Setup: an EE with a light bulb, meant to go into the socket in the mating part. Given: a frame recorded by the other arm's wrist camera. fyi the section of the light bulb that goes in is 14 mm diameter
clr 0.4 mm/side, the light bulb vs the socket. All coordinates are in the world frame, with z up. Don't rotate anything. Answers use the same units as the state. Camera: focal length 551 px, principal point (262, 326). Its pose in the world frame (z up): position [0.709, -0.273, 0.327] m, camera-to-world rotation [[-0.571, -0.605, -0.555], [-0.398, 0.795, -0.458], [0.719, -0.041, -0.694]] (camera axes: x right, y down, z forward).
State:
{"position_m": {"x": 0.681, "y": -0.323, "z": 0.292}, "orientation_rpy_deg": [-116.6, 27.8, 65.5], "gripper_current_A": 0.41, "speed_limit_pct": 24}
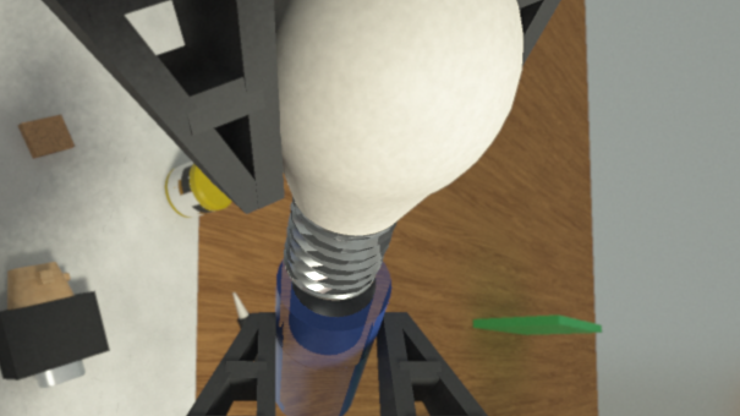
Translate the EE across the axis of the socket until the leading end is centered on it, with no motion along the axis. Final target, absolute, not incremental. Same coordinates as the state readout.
{"x": 0.681, "y": -0.330, "z": 0.292}
